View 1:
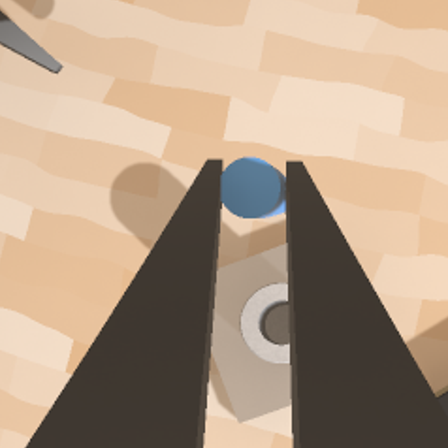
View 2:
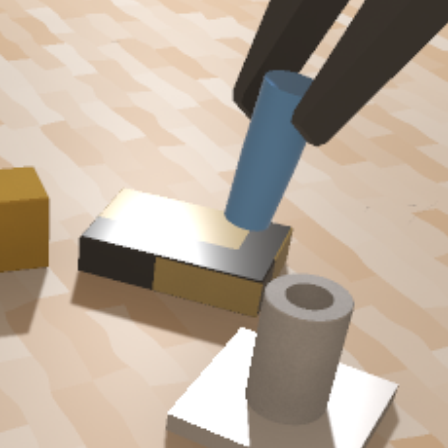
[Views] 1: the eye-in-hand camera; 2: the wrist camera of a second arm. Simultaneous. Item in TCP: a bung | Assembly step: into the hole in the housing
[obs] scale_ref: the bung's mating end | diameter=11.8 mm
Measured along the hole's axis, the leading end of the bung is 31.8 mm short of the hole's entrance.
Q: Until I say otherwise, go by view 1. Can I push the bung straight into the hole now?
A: Not yet. Tilt the bung's tail end 6.0 deg right and 7.2 deg up in the image, pivoting on its tip. Move the bung 29.7 mm down in the image. Then slide it straight in.
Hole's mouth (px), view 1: [281, 322]
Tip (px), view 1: [272, 194]
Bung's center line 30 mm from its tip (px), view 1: [249, 187]
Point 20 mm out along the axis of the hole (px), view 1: [278, 320]
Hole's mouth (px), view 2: [309, 296]
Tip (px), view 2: [246, 218]
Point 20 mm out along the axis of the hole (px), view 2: [325, 226]
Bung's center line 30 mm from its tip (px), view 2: [295, 85]
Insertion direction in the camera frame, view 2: [-0.01, 0.77, 0.64]
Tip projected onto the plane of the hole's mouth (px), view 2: [226, 337]
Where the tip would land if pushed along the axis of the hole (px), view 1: [278, 214]

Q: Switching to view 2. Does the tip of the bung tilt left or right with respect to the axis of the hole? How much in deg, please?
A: Left, 9.2 deg

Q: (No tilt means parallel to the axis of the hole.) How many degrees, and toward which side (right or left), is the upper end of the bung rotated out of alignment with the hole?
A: 9.2° to the right
